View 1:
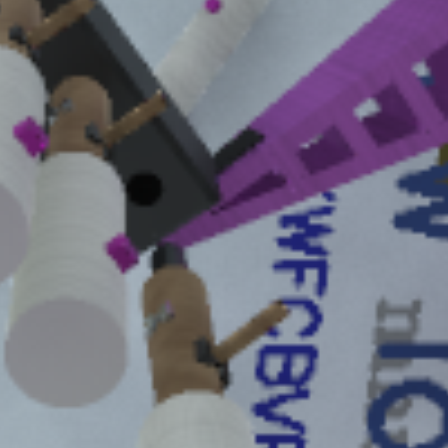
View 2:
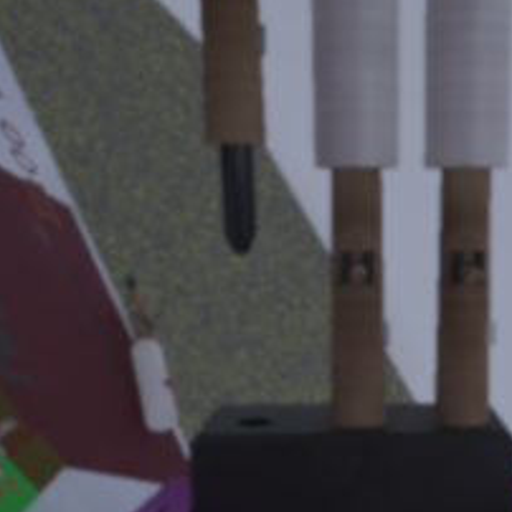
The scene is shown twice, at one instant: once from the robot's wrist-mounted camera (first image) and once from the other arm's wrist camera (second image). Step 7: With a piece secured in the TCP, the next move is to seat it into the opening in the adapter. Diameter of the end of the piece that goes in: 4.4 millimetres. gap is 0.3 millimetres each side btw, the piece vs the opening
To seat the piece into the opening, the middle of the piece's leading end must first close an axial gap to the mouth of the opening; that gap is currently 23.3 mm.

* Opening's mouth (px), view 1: [144, 189]
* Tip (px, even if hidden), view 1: [167, 251]
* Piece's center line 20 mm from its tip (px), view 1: [177, 319]
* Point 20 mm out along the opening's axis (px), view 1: [147, 246]
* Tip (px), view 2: [241, 253]
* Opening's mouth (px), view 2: [255, 422]
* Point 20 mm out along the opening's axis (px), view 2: [250, 278]
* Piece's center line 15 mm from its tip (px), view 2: [235, 134]
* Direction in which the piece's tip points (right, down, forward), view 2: [0.01, 0.97, 0.25]
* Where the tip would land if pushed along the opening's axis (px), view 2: [247, 426]
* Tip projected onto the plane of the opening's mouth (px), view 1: [161, 184]
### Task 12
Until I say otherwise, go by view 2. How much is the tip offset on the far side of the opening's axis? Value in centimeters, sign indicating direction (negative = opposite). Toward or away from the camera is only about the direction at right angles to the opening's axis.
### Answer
-0.2
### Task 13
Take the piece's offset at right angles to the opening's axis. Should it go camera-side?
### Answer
No.
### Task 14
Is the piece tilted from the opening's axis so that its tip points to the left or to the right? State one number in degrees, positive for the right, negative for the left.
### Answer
1
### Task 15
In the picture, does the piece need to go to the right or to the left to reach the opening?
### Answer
It needs to go to the right.
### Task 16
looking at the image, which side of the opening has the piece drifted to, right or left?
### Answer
left
